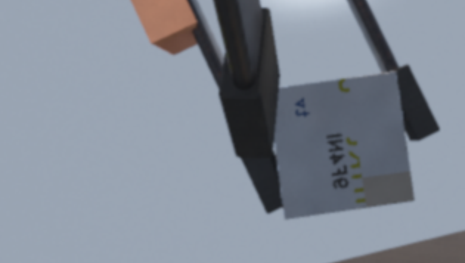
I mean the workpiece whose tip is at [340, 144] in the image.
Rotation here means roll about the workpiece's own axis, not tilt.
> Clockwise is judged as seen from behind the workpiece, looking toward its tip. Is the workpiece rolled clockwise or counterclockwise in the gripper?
counterclockwise
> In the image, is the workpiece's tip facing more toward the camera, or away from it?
toward
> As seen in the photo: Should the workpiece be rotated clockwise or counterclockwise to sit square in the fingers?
counterclockwise
